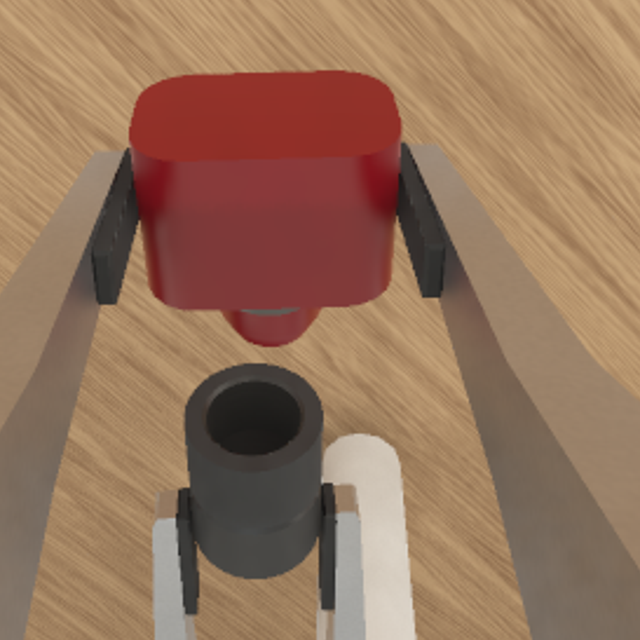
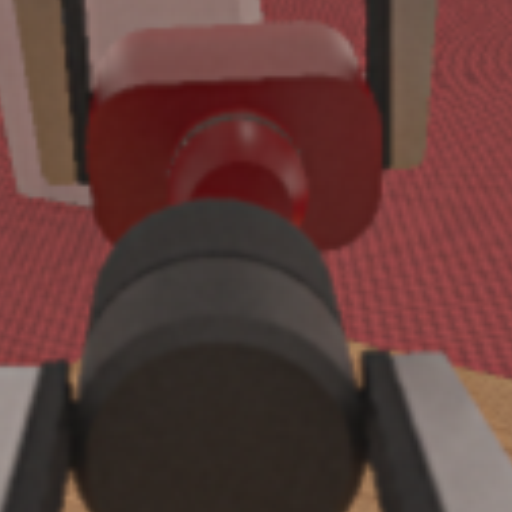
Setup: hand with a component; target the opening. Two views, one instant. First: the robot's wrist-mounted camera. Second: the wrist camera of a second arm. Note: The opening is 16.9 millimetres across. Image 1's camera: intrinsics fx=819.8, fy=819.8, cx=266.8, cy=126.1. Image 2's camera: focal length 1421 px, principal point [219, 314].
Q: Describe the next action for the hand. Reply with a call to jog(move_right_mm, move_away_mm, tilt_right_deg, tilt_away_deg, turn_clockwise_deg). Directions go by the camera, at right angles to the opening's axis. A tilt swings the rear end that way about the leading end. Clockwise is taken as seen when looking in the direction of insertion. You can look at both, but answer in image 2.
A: jog(-3.5, 2.5, 1, 3, 0)
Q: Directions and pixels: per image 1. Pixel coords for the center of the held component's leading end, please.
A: [271, 318]
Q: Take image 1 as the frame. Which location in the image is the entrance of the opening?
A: [253, 413]
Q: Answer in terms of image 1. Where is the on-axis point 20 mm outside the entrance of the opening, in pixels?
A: [250, 327]
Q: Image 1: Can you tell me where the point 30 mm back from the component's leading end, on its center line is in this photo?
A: [266, 163]
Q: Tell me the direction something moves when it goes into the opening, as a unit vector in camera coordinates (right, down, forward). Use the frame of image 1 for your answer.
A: [0.02, 0.88, 0.47]
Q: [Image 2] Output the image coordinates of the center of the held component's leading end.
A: [240, 211]
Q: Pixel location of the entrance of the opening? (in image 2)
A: [214, 314]
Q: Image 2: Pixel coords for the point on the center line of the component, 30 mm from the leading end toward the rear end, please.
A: [230, 126]
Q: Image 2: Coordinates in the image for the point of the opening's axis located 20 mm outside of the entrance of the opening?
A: [211, 244]
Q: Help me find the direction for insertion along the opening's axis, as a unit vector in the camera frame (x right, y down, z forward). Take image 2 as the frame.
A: [0.02, 0.40, -0.92]
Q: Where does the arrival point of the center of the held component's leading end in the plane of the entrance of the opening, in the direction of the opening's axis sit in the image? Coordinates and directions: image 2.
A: [247, 290]
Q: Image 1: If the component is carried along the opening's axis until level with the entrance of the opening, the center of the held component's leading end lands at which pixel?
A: [273, 424]
